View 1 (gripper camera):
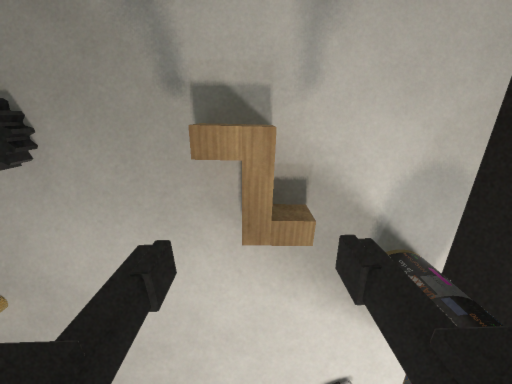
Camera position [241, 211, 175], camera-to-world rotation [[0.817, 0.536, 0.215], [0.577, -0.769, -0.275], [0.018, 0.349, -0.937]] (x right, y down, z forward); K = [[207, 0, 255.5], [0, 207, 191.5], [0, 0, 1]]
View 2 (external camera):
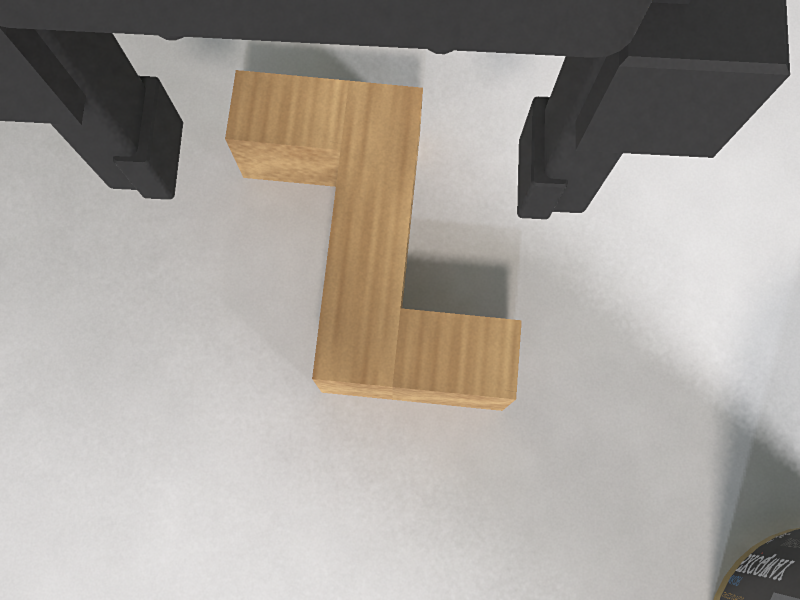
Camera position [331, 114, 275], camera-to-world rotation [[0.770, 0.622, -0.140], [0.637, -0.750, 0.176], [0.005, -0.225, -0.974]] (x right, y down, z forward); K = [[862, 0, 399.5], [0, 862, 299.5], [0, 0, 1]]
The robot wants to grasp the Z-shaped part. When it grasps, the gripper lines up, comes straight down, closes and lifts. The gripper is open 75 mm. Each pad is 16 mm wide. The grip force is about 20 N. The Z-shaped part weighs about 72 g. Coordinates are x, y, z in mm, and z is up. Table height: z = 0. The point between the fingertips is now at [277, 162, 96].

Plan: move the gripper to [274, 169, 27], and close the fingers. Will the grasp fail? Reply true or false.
false

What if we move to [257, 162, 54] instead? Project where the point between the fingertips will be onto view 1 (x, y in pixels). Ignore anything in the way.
[229, 197]

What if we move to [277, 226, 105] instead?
[366, 140]

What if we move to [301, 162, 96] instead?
[296, 277]

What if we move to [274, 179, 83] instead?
[269, 213]

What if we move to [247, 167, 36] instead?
[222, 175]

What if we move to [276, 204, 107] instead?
[322, 193]
